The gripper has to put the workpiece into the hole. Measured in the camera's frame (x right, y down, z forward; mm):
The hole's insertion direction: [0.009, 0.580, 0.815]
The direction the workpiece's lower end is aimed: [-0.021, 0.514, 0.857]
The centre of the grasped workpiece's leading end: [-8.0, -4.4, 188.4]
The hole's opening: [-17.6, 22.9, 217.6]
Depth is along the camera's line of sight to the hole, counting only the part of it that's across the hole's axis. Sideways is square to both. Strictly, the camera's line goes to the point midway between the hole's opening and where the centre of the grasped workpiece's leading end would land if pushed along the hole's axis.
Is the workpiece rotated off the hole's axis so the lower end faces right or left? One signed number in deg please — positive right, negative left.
-1
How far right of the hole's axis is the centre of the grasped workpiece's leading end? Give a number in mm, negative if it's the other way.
11
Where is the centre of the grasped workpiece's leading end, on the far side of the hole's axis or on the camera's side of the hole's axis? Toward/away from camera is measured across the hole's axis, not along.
far side
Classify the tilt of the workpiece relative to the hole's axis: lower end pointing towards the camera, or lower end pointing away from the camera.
away
